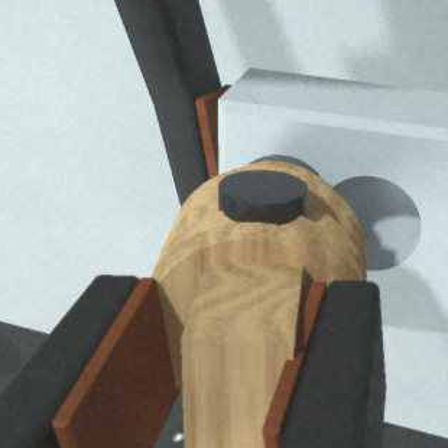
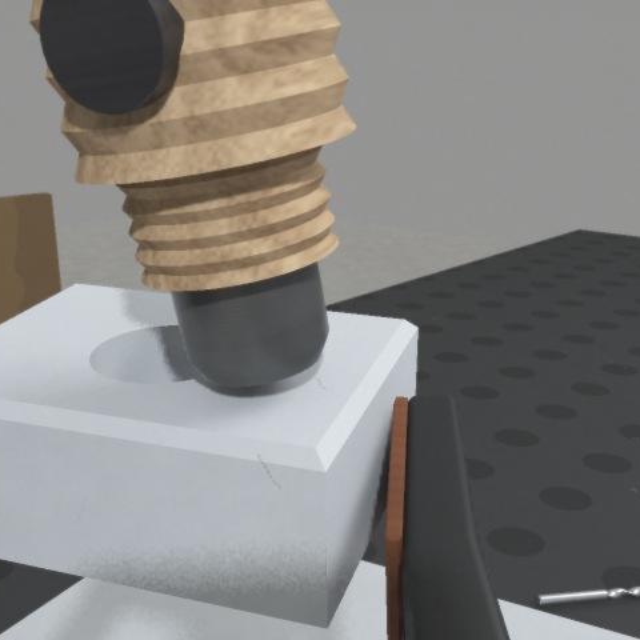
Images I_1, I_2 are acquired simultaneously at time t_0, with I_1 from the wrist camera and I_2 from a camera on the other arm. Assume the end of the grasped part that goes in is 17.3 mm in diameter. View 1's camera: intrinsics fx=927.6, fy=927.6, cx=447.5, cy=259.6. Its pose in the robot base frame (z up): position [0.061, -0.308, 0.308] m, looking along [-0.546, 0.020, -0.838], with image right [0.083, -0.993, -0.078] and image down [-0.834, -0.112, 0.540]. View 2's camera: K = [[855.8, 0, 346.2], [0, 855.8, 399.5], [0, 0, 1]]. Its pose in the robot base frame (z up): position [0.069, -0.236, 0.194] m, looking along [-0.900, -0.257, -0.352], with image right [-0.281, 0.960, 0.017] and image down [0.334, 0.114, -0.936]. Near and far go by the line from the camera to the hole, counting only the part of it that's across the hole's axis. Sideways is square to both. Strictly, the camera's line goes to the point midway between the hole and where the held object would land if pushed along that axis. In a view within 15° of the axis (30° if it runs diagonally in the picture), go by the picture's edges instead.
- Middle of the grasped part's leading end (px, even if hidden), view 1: x=280, y=194
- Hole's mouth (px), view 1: x=369, y=224
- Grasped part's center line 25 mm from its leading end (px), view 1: x=269, y=256
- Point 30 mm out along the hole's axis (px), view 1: x=339, y=303
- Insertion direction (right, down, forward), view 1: [0.08, -0.45, 0.89]
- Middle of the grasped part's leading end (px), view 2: x=262, y=361
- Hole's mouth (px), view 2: x=165, y=352
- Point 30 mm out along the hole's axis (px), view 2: x=142, y=116
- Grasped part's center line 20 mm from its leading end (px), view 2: x=227, y=197
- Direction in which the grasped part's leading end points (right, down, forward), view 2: [0.16, 0.90, 0.40]
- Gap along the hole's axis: 3.0 mm
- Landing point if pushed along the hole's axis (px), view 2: x=263, y=383
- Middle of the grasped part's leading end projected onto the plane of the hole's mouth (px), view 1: x=284, y=187
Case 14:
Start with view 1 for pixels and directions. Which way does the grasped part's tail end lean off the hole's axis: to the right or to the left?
Right
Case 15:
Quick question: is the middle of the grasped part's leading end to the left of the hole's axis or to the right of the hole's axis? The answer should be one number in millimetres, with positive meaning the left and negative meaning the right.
17.0
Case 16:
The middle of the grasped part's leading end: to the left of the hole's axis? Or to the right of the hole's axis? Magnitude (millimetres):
17.0 mm left
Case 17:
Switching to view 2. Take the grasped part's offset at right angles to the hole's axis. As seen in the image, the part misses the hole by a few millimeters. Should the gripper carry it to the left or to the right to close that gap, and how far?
To the left, 12.0 mm
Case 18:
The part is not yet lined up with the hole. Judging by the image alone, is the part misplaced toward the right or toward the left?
Toward the right
